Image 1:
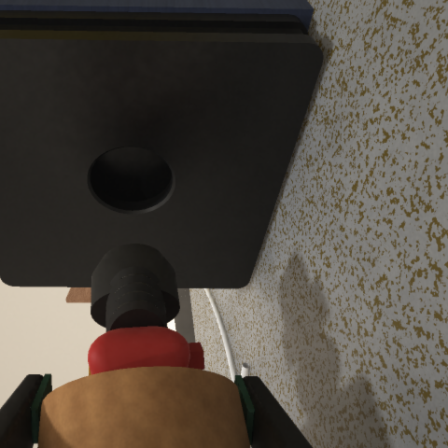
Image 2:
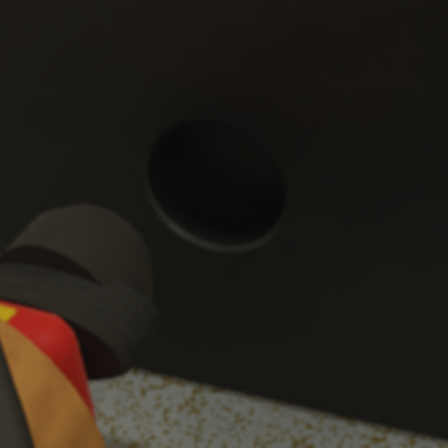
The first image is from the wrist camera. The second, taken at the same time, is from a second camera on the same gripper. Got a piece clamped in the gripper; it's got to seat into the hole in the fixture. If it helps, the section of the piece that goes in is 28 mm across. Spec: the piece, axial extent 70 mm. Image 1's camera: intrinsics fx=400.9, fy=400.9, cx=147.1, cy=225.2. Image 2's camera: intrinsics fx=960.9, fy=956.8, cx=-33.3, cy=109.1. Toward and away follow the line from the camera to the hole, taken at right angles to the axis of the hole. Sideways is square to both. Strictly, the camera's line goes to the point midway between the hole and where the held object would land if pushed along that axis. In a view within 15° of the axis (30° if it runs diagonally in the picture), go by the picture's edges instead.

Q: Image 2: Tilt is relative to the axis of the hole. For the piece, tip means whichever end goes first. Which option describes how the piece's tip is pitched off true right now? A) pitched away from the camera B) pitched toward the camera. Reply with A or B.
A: B
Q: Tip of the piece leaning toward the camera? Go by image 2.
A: Yes
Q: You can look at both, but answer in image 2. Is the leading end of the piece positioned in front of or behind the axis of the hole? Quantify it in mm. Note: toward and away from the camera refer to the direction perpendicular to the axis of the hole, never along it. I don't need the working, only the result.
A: 8.9 mm behind
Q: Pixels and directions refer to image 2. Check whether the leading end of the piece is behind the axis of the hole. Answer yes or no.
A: Yes
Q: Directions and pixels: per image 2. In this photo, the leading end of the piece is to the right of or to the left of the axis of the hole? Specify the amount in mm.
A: 9.6 mm left
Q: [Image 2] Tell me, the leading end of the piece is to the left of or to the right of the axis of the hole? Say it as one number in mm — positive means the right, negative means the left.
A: -9.6
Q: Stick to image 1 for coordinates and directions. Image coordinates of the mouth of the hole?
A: (131,182)
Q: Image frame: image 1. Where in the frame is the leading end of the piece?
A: (132,262)
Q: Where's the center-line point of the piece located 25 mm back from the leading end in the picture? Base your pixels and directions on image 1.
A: (136,330)
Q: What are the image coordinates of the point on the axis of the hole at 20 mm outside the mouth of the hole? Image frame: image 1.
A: (129,222)
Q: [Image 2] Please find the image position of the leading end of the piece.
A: (102,248)
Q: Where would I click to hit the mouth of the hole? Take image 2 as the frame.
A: (211,187)
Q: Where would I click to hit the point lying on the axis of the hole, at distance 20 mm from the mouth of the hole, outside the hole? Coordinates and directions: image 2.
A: (175,235)
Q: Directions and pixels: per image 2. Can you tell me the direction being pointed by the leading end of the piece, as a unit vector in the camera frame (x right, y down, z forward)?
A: [0.56, -0.49, 0.67]
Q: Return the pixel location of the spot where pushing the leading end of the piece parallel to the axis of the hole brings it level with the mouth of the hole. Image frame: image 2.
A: (155,185)
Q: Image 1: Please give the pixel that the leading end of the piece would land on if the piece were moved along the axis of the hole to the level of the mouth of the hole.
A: (134,208)
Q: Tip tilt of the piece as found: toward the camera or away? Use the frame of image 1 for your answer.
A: As found, the tip is tilted 3° toward the camera.
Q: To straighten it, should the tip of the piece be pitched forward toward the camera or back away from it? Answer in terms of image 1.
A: The tip should be pitched back away from the camera.
